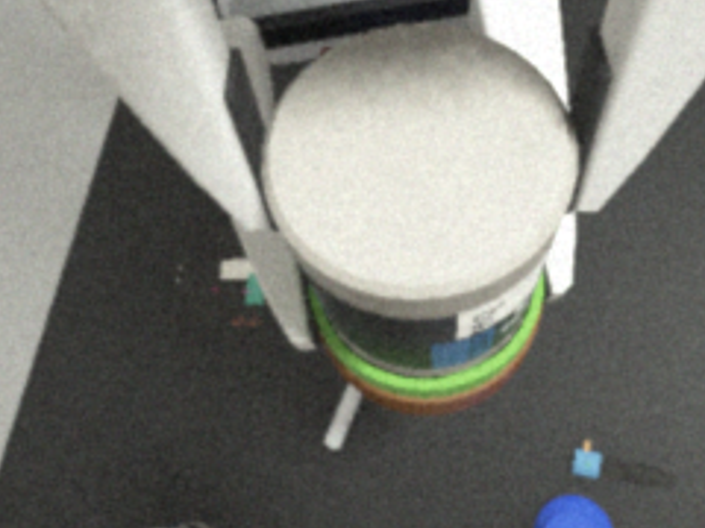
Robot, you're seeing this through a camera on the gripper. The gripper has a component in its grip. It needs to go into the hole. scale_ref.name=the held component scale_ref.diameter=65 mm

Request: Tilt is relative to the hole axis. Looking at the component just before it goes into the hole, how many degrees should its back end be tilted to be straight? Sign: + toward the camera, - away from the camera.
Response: -2°
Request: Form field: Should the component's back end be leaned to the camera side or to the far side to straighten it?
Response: The back end should be leaned 2° to the far side.
